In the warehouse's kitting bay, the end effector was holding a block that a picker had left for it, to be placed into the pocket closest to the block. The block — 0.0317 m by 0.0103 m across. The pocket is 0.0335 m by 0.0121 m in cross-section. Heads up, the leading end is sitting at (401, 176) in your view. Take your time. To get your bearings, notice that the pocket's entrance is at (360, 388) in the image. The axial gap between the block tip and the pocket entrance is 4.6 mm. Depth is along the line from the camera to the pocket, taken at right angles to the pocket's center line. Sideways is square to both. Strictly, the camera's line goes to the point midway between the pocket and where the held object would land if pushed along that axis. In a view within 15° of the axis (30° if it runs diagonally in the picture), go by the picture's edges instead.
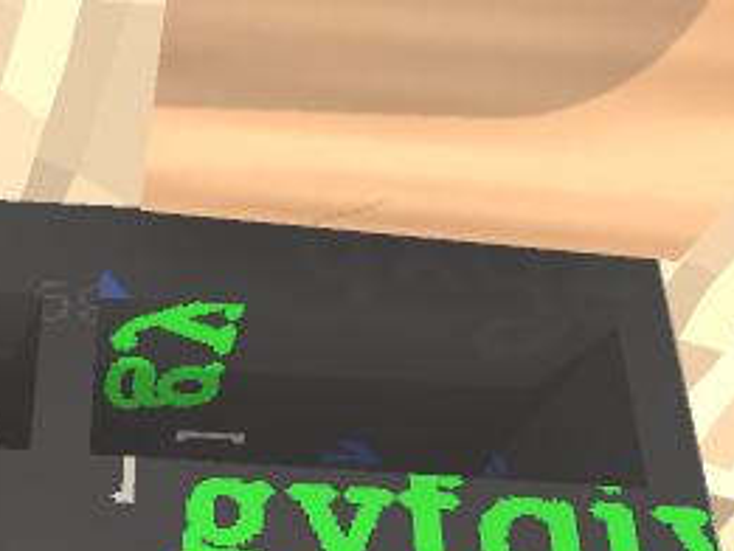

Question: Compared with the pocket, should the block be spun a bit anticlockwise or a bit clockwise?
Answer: anticlockwise

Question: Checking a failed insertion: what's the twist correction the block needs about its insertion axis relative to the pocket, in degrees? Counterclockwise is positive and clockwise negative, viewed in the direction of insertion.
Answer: 4°
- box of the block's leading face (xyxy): [139, 98, 675, 264]
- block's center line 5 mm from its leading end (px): (436, 97)
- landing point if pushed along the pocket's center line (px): (373, 236)
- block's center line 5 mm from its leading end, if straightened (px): (438, 99)

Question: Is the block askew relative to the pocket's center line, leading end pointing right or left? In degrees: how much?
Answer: 1 degree right

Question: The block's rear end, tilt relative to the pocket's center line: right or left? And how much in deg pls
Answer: 1 degree left

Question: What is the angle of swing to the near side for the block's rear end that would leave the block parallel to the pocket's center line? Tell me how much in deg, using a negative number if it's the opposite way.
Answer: 1

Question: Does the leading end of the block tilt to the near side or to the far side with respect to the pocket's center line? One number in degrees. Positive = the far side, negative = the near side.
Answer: -1
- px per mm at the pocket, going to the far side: 13.1

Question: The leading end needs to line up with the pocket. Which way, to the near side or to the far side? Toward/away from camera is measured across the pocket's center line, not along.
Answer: near side

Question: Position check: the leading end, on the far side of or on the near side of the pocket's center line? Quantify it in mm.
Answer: 12 mm to the far side
